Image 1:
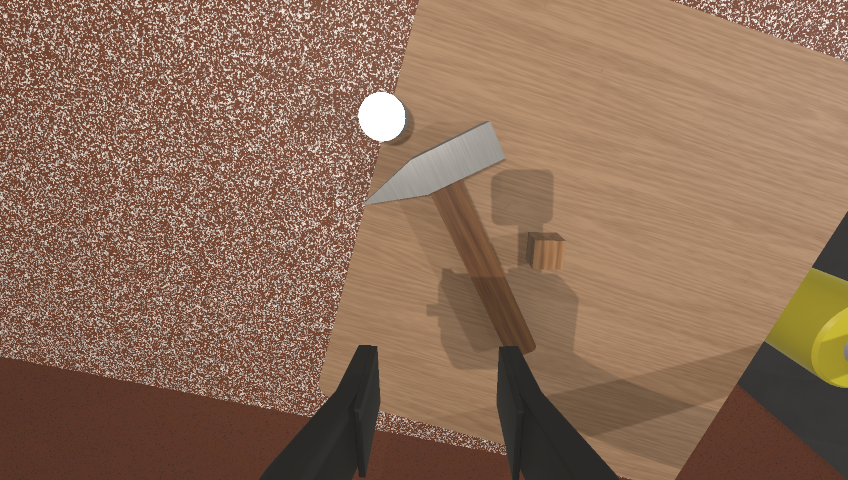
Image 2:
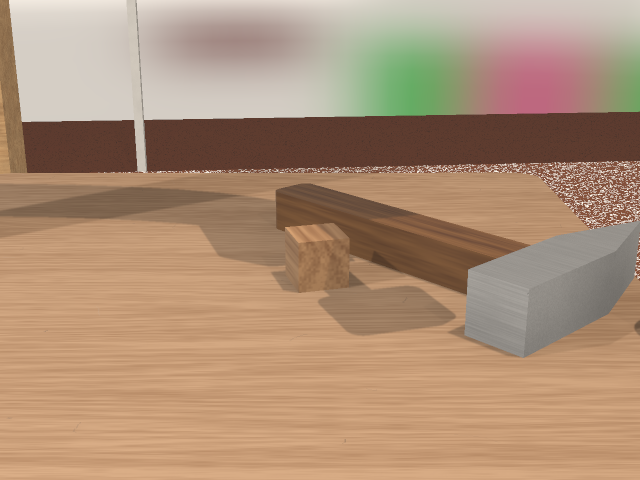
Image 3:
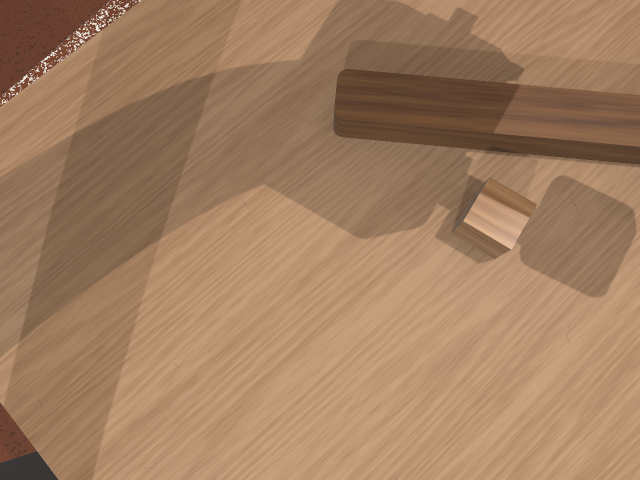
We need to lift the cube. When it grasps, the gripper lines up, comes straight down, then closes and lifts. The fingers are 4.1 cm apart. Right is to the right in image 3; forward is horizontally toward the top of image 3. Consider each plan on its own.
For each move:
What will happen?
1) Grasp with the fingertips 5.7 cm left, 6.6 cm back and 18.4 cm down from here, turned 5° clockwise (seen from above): The fingers miss it, and close on air.
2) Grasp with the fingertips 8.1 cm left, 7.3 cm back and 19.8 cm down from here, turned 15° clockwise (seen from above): A finger hits the cube on the way in.
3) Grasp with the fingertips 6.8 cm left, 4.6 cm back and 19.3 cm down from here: A finger hits the cube on the way in.
